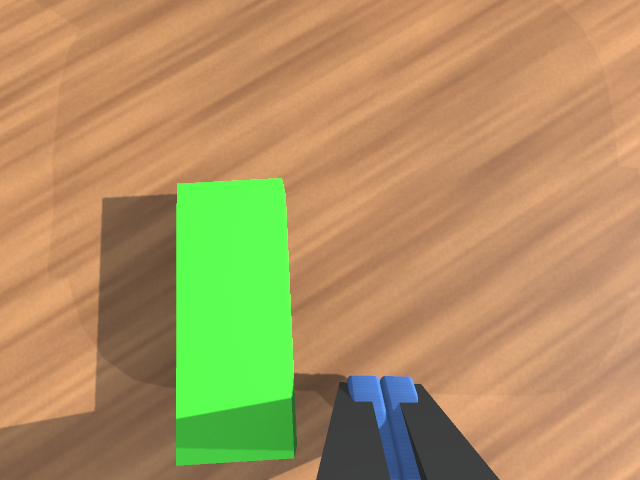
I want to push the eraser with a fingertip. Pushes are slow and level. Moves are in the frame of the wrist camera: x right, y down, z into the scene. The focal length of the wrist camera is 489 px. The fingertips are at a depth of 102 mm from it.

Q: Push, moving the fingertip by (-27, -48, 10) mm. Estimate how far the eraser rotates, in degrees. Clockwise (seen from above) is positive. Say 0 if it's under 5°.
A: -13

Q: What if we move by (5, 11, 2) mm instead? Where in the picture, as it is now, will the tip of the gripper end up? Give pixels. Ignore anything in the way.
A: (402, 453)

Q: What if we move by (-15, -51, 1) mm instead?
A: (304, 160)

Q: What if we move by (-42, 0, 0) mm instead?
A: (178, 404)
